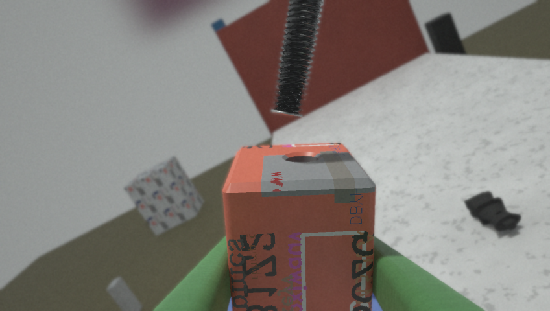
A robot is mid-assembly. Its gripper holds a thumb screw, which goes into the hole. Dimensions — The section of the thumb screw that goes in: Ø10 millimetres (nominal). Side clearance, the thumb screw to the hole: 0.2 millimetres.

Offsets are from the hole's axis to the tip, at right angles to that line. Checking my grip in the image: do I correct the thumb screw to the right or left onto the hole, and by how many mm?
Right, 4.3 mm
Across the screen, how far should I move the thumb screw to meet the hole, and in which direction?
4.3 mm to the right
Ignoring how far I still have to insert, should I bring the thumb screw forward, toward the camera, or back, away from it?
I should bring it back.
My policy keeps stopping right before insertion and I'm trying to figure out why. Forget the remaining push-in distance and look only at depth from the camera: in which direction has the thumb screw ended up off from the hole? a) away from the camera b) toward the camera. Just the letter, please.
b
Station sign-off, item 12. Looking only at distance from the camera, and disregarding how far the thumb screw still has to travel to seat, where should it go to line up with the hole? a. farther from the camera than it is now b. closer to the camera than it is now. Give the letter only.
a
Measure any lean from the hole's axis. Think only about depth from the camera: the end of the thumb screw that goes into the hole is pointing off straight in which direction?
Toward the camera
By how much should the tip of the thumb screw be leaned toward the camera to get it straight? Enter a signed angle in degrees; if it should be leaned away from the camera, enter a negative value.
-7.9°
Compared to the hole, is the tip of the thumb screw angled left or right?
Left.
